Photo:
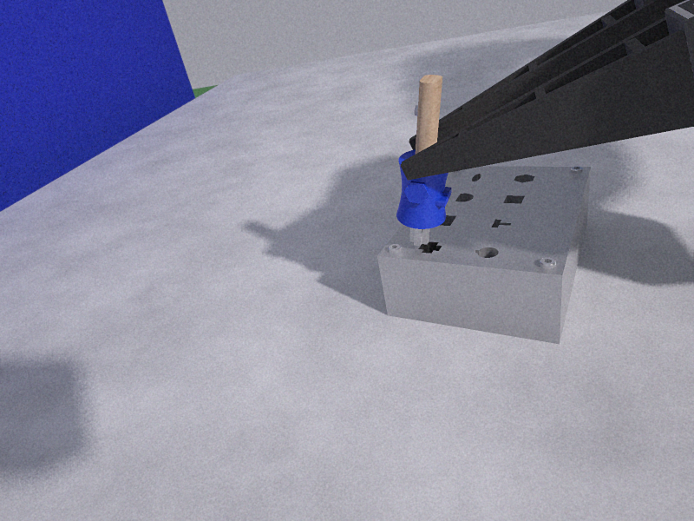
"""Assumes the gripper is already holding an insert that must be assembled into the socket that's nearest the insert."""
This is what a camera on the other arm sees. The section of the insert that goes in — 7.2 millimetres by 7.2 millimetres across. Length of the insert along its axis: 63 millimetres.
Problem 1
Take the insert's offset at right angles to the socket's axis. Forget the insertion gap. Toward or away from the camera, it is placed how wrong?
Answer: Too far away from the camera

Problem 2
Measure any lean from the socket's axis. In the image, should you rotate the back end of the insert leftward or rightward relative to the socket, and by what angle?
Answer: Leftward, 10°

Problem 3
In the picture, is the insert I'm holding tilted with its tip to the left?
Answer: Yes

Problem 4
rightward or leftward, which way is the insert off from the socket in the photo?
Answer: leftward

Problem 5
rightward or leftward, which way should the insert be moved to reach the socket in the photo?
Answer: rightward

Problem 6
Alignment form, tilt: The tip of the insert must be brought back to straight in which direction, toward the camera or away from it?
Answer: The tip must be brought back 4° toward the camera.

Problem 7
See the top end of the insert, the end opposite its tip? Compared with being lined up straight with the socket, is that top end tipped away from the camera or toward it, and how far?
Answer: Toward the camera, 4 degrees.

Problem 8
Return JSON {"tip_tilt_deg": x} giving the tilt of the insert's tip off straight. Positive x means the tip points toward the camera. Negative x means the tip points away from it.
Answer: {"tip_tilt_deg": -4}
